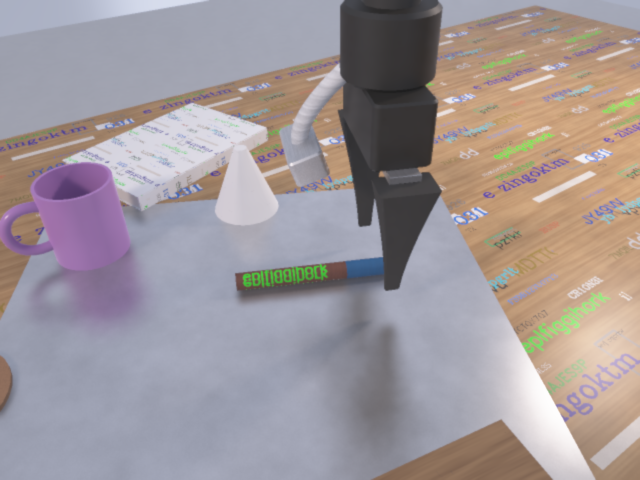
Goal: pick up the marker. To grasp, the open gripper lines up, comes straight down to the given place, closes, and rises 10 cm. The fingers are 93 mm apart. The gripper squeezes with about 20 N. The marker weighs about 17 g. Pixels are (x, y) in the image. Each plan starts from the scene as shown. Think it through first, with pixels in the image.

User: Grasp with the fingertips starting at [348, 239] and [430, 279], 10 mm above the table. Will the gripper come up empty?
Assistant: Way in: clear.
The fingers overlap it by 6 mm from their tips.
They meet a corner or a slope.
That's too steep for friction to hold.
Answer: Yes.

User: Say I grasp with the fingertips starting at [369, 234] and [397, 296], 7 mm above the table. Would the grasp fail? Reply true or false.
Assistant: Way in: clear.
The fingers overlap it by 9 mm from their tips.
Width at the pads: 15 mm
Once gripped, the pads press on it head-on.
Weight: about 17 g
Center of mass: [313, 273], 66 mm horizontally from the middle of where it's gripped
The pads can hold that.
Answer: false

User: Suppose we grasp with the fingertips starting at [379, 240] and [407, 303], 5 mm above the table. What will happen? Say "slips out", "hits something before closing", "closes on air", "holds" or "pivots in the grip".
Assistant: Way in: clear.
The fingers overlap it by 12 mm from their tips.
Width at the pads: 15 mm
Once gripped, the pads press on it head-on.
Weight: about 17 g
Center of mass: [313, 273], 69 mm horizontally from the middle of where it's gripped
The pads can hold that.
Answer: holds

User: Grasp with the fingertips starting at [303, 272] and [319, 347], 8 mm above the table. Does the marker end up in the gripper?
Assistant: Way in: a finger hits the marker at [297, 267].
Answer: No

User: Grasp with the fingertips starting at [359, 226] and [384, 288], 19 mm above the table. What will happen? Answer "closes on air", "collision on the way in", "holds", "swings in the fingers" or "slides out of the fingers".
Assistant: Way in: clear.
Between the pads: nothing. They close 3 mm short of it.
Answer: closes on air

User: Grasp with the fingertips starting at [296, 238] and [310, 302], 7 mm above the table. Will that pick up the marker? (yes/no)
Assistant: Way in: clear.
The fingers overlap it by 9 mm from their tips.
Width at the pads: 16 mm
Once gripped, the pads press on it head-on.
Weight: about 17 g
Center of mass: [313, 273], 8 mm horizontally from the middle of where it's gripped
The pads can hold that.
Answer: yes

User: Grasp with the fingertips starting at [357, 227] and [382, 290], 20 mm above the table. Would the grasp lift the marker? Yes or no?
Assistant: Way in: clear.
Between the pads: nothing. They close 4 mm short of it.
Answer: No

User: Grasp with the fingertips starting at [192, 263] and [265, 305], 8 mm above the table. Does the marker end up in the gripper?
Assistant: Way in: clear.
The fingers overlap it by 8 mm from their tips.
They only catch its edge, so the first finger pushes it aside.
Answer: No
